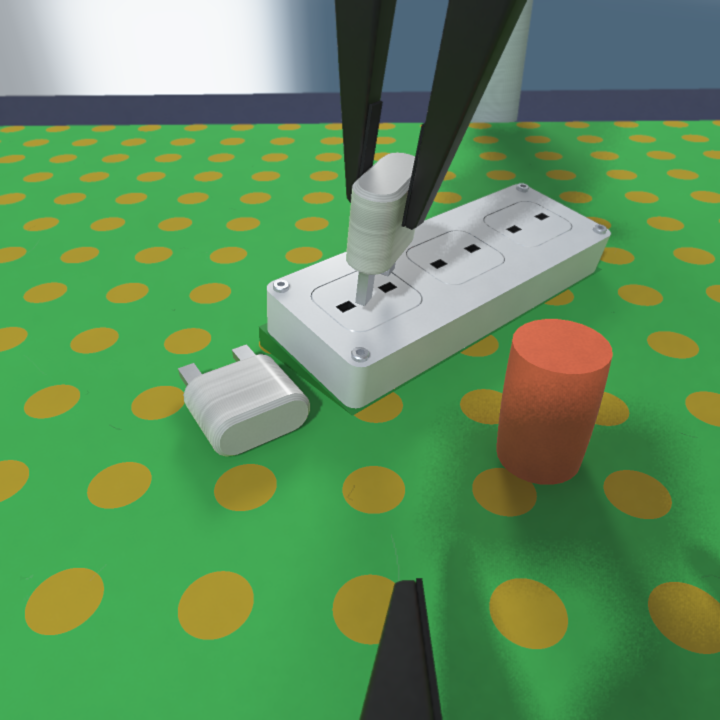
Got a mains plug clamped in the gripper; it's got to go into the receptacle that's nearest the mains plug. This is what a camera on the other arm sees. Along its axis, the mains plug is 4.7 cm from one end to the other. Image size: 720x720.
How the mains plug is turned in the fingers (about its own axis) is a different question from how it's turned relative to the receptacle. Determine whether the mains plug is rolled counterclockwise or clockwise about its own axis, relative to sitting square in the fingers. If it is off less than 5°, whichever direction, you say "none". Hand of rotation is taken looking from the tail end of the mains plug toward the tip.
Counterclockwise
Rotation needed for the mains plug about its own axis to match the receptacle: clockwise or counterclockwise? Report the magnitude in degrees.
23.9° clockwise
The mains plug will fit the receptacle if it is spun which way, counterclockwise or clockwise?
clockwise
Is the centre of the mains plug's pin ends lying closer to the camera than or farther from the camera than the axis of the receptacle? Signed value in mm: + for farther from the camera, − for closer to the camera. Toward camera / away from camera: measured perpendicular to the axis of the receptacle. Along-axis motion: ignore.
-1.2
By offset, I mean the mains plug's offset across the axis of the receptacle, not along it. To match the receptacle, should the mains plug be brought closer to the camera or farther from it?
Farther
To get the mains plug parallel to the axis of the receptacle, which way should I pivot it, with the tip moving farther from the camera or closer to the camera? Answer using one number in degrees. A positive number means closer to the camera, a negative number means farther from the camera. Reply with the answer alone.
0.0
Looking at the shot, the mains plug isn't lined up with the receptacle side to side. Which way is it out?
Right
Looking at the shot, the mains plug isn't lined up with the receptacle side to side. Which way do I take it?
Left
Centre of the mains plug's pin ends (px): [375, 286]
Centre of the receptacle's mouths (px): [367, 296]
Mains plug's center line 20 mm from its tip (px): [381, 241]
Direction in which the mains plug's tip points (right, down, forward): [-0.09, 0.72, 0.69]
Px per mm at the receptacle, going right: 2.5
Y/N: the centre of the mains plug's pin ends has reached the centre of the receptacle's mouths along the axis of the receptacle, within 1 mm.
No
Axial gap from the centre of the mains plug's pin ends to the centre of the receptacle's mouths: 6.5 mm
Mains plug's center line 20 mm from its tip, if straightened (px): [381, 241]
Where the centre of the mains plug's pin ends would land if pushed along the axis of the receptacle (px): [373, 299]
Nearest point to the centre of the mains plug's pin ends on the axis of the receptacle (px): [368, 283]
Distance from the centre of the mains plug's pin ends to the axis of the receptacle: 2.9 mm
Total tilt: 0.0°
